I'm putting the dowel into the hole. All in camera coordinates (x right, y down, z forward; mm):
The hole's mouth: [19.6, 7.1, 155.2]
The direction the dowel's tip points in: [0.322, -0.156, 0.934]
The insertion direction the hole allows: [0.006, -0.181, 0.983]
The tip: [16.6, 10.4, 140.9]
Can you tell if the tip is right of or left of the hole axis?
Left
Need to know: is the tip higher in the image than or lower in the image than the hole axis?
Lower
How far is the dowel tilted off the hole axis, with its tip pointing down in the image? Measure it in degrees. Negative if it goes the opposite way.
1
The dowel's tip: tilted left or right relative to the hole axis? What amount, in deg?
Right, 18 degrees
